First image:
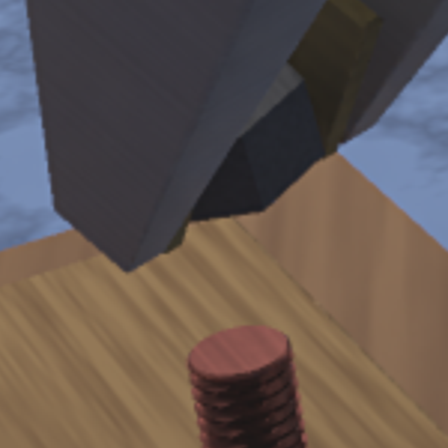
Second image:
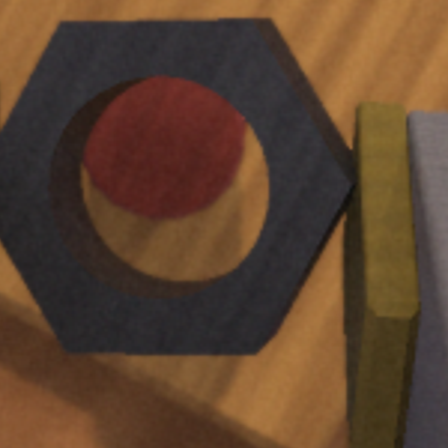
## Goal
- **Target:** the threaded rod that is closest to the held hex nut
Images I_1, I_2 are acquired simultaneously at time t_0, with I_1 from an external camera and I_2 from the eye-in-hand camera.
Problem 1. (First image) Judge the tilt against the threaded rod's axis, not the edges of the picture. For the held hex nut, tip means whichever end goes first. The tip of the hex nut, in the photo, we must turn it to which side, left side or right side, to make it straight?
left

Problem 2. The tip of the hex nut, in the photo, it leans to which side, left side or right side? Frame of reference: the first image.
right

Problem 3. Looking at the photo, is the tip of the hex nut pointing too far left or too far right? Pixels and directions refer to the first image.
It's pointing too far right.

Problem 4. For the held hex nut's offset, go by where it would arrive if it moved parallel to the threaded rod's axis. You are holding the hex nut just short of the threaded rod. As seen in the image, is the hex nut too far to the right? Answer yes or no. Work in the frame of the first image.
Yes

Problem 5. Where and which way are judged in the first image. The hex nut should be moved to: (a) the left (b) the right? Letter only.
a

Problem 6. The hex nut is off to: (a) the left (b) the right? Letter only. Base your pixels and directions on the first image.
b

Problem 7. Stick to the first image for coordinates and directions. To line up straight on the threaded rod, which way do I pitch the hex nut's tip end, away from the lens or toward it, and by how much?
Toward the lens, 6°
